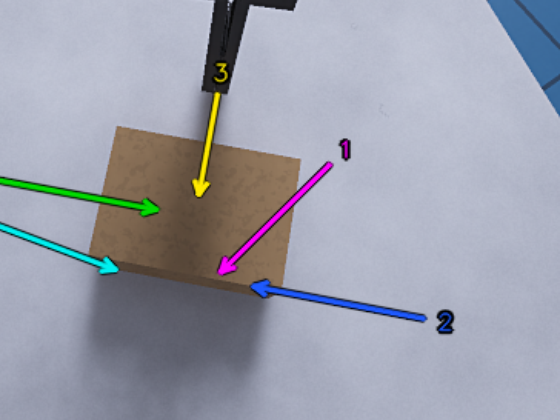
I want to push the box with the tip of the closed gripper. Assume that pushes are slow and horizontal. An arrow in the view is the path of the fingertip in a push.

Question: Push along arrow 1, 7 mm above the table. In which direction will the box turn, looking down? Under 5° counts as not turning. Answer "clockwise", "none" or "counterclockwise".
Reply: clockwise
